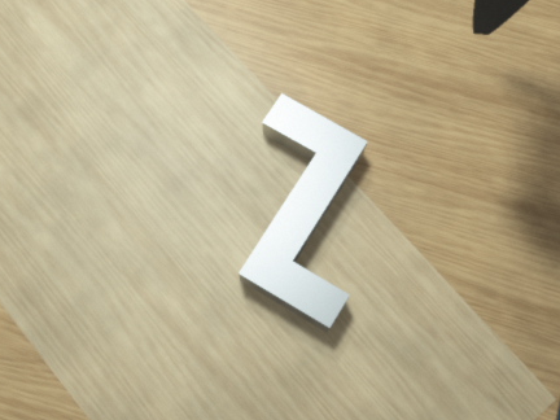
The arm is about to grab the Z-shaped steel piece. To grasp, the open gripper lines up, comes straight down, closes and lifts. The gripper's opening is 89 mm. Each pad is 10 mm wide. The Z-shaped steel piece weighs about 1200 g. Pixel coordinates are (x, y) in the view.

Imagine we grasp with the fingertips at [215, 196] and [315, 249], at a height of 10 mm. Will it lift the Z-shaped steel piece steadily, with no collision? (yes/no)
no
